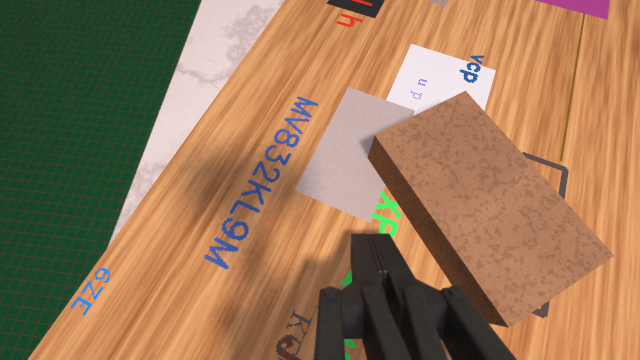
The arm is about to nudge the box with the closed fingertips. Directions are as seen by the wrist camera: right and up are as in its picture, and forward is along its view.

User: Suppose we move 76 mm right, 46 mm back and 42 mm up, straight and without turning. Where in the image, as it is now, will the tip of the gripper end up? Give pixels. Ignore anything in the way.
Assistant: (601, 161)

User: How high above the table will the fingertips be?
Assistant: 67 mm

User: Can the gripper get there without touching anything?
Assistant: No

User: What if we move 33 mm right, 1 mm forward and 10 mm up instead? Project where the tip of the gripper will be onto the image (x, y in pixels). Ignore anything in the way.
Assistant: (432, 228)
